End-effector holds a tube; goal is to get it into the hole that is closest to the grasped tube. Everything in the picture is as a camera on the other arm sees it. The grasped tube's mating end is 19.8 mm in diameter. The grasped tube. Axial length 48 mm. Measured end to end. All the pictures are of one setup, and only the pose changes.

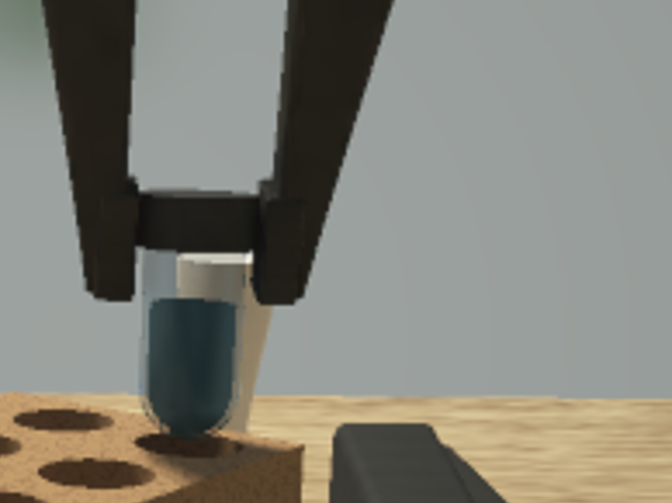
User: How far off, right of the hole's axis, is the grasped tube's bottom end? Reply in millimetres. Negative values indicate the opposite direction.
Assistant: -0.3
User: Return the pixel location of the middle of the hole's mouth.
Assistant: (188, 444)
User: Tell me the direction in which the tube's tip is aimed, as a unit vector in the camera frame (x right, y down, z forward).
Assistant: [-0.03, 0.99, 0.16]

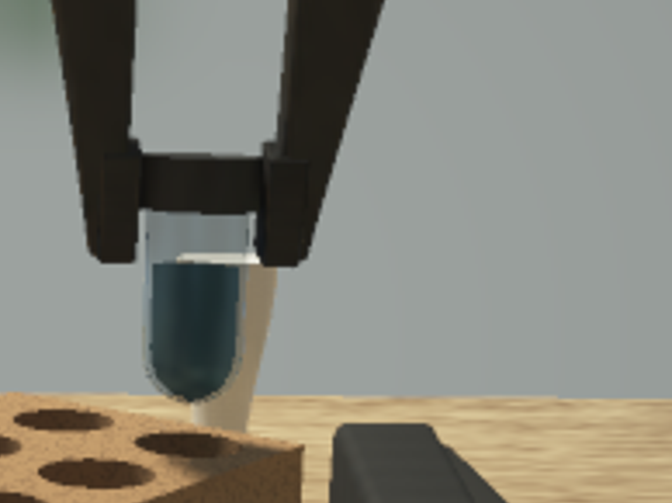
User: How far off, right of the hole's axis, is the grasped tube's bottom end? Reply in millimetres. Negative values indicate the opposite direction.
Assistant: 0.0
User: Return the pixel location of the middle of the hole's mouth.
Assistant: (188, 444)
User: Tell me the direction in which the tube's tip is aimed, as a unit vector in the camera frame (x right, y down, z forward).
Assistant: [-0.03, 0.99, 0.16]

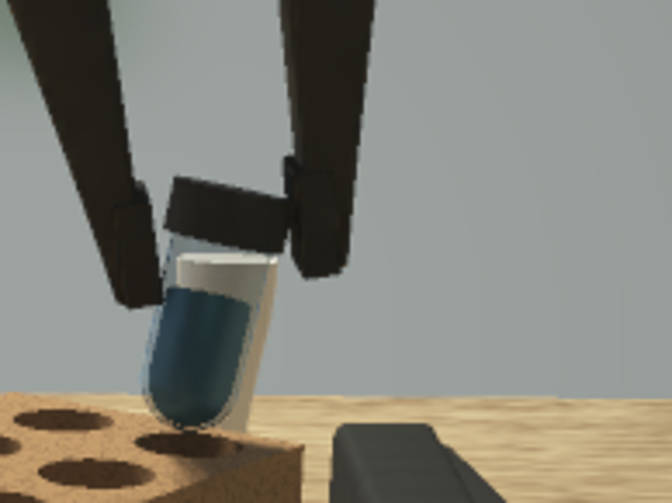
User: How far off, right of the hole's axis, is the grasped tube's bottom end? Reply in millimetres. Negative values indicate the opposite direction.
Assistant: -1.9
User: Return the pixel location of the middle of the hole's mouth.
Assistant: (188, 444)
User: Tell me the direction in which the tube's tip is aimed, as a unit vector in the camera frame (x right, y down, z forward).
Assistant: [-0.21, 0.97, 0.16]

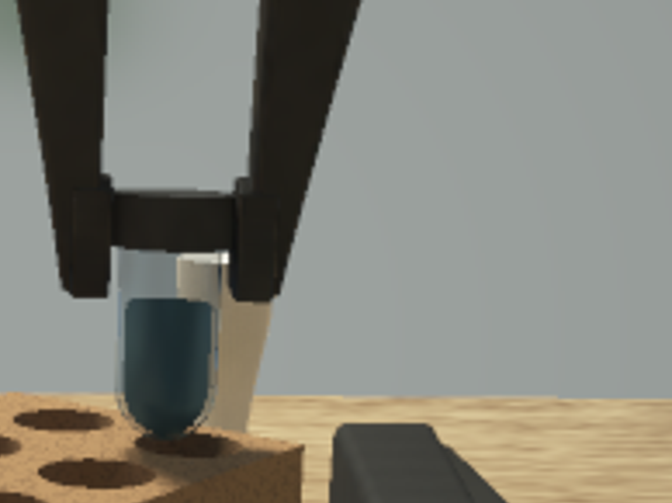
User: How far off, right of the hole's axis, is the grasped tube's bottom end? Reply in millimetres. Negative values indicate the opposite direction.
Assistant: -4.9
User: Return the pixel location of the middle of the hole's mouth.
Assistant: (188, 444)
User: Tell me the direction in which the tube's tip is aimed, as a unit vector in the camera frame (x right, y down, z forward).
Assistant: [-0.03, 0.99, 0.16]

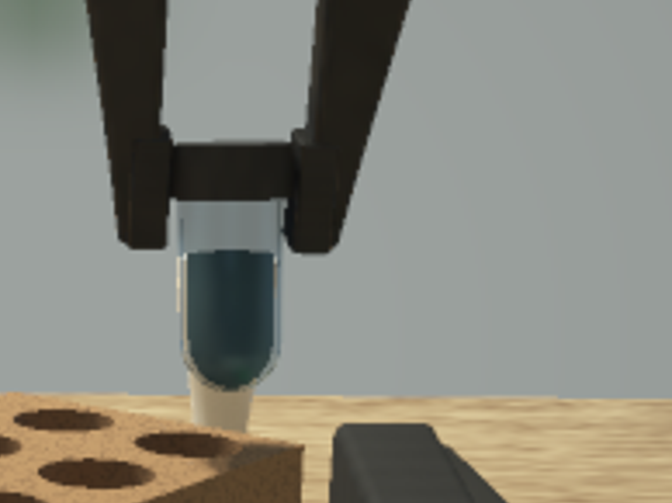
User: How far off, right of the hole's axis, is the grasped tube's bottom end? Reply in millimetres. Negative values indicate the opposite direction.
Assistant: 7.8
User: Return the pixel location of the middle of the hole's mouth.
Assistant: (188, 444)
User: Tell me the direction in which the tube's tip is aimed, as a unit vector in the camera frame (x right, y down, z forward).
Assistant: [0.02, 0.99, 0.16]
